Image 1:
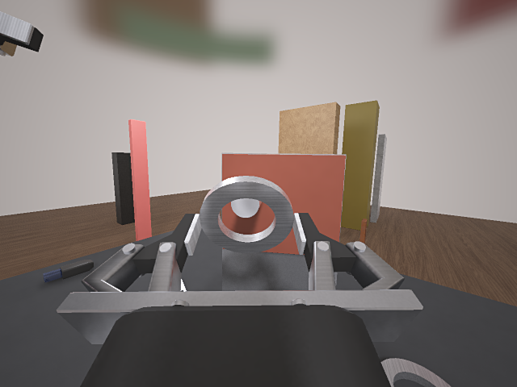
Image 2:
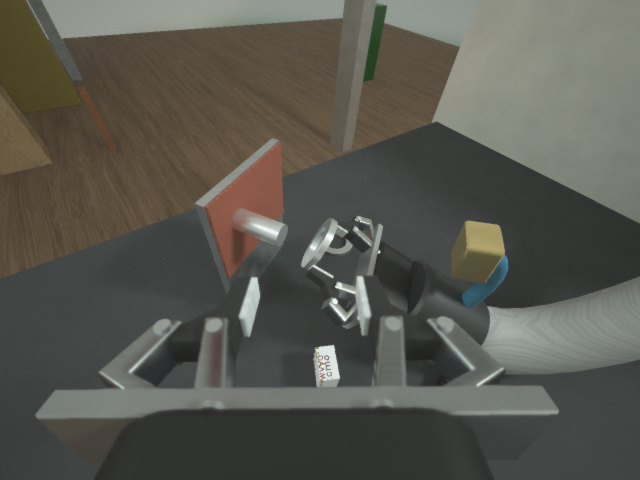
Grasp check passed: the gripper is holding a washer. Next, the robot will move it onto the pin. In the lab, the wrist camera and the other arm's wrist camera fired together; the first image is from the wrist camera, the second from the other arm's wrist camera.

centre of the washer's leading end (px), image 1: (247, 214)
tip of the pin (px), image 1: (245, 203)
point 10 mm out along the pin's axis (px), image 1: (242, 206)
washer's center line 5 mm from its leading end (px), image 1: (246, 220)
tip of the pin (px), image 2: (282, 235)
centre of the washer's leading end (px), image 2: (316, 241)
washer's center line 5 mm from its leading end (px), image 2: (320, 244)
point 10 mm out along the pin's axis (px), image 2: (292, 239)
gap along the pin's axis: 2.98 cm
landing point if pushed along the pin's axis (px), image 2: (285, 230)
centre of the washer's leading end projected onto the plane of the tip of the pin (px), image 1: (254, 203)
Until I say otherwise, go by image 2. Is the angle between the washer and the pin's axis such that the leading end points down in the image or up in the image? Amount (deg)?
up, 10°
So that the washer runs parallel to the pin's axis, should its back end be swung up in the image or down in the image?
up
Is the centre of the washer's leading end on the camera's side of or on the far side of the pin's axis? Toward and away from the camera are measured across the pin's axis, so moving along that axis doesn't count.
far side
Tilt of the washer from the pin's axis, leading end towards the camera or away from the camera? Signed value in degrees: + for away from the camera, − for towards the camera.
-24
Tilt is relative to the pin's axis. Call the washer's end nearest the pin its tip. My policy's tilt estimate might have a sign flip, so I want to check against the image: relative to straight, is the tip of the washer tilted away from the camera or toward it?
The tip is tilted toward the camera.
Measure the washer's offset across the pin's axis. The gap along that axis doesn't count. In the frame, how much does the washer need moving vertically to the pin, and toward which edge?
5.3 mm, toward the bottom edge
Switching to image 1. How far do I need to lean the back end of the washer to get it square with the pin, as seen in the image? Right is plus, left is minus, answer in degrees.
-7°
